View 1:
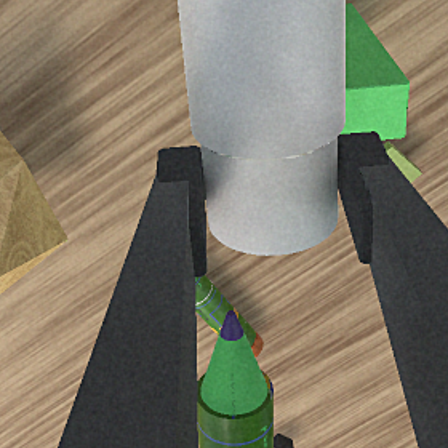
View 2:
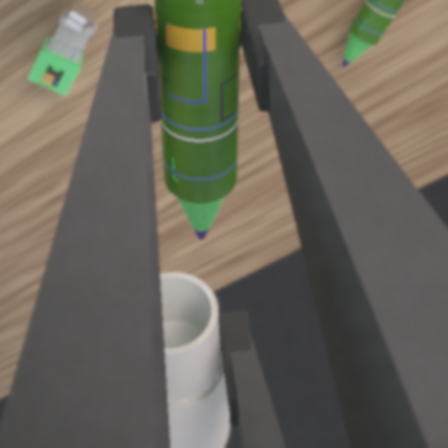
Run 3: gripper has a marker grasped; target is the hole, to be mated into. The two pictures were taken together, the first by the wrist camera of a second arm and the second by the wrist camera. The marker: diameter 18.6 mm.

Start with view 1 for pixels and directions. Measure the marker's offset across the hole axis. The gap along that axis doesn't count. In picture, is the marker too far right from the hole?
No

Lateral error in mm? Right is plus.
-10.5 mm

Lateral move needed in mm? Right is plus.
10.5 mm

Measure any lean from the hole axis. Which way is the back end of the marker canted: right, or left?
It's canted left.

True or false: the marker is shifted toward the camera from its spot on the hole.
False

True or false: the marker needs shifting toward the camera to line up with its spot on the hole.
True

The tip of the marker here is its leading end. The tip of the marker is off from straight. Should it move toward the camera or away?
toward
